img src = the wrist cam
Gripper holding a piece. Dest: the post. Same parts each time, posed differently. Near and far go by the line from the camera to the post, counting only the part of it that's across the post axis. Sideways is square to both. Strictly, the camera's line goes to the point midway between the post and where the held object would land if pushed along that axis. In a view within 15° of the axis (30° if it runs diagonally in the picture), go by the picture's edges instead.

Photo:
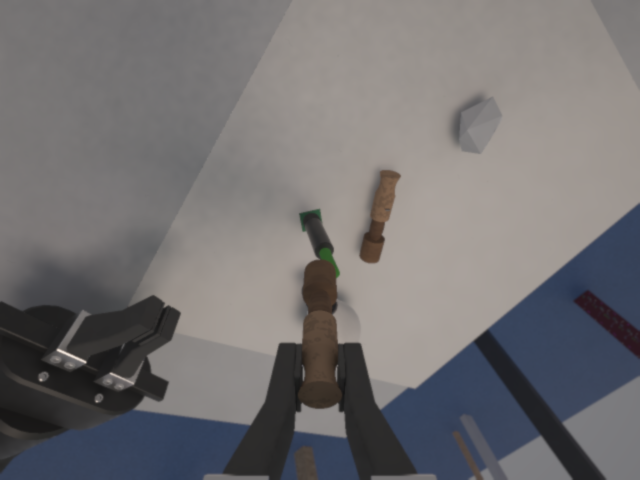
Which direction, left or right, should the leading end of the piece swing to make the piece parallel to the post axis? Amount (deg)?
Left, 11°
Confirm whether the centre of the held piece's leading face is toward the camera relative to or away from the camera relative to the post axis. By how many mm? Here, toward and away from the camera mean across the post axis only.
Toward, 8 mm

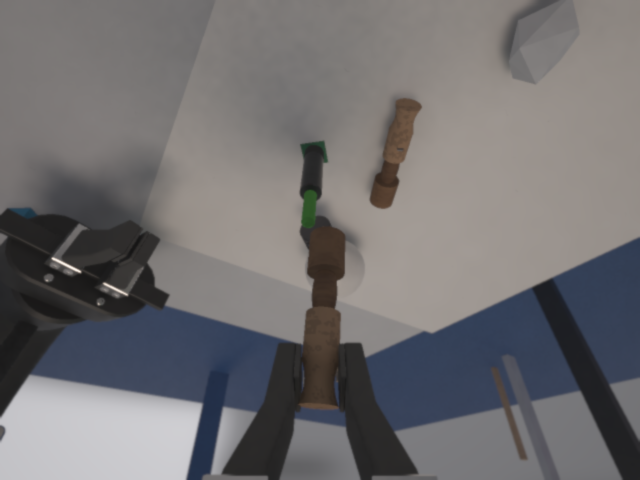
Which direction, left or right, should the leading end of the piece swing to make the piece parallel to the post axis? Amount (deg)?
Left, 1°

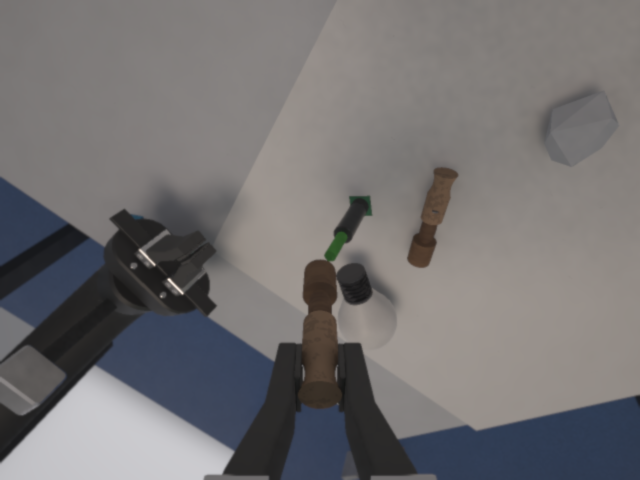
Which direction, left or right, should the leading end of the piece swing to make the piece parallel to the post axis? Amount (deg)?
Right, 17°
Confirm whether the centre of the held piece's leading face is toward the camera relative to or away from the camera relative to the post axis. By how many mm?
Away, 2 mm

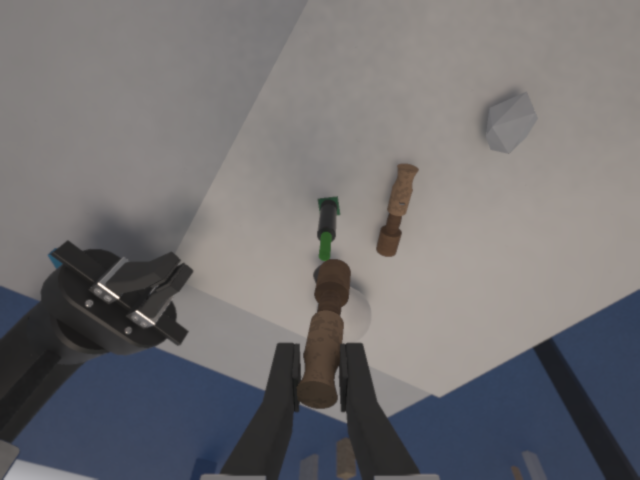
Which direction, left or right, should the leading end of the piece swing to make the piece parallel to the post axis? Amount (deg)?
Left, 4°
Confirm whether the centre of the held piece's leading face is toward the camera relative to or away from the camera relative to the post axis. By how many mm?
Toward, 3 mm

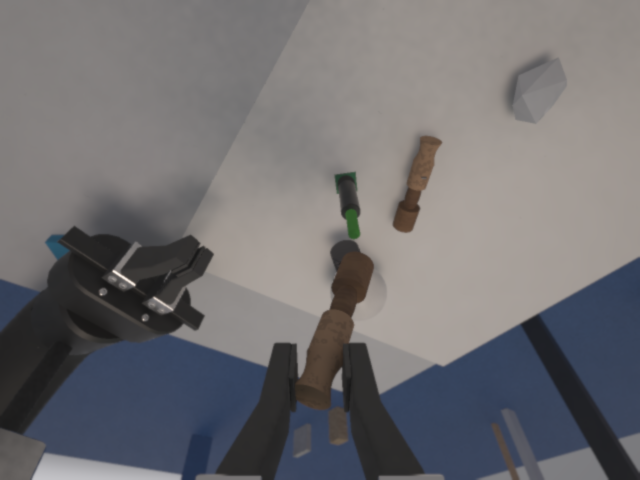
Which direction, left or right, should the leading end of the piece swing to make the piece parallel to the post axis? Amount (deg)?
Left, 18°
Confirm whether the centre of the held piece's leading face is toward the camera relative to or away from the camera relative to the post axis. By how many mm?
Away, 3 mm

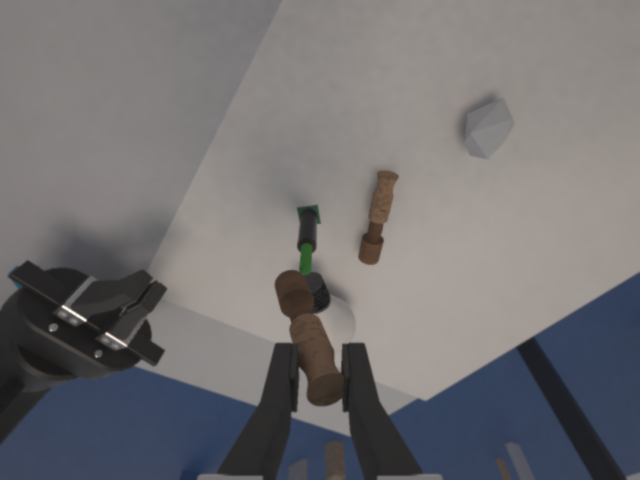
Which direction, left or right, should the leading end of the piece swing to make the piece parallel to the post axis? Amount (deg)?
Right, 14°
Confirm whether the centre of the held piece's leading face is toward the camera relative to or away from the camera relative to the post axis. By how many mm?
Away, 3 mm

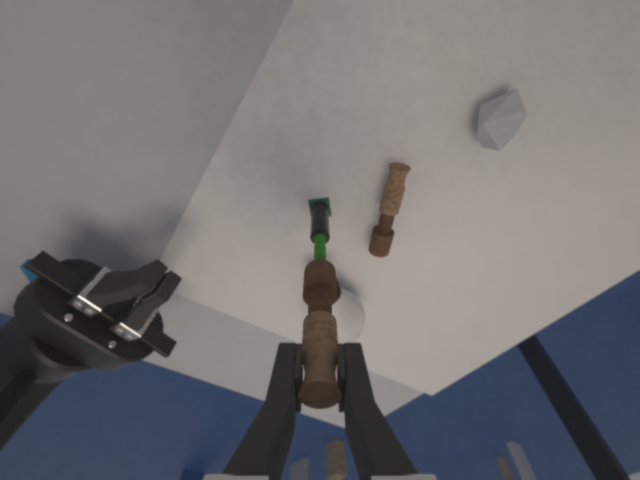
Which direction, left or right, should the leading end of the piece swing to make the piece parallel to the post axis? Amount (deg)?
0°
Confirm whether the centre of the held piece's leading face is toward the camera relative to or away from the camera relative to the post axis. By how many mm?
0 mm

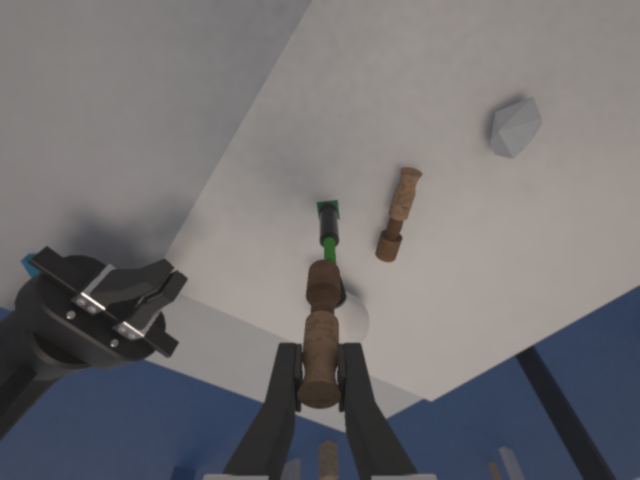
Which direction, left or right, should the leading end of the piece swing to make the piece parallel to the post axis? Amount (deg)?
Left, 1°
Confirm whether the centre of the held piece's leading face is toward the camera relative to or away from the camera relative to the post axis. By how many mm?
Toward, 1 mm
